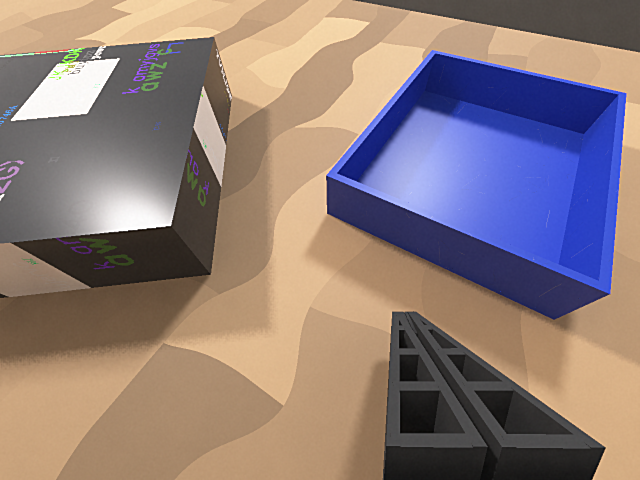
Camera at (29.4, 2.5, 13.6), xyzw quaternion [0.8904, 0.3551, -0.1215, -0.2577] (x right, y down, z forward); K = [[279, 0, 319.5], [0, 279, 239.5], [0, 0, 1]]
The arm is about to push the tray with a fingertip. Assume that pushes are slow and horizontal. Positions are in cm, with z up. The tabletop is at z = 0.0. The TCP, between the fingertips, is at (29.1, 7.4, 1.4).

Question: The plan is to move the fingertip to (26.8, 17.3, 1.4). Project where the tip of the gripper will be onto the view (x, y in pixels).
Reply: (466, 174)

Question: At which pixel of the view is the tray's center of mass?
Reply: (474, 160)

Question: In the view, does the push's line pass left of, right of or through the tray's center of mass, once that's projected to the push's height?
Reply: Through it

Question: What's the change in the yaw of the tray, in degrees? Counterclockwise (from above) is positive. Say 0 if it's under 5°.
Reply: 0
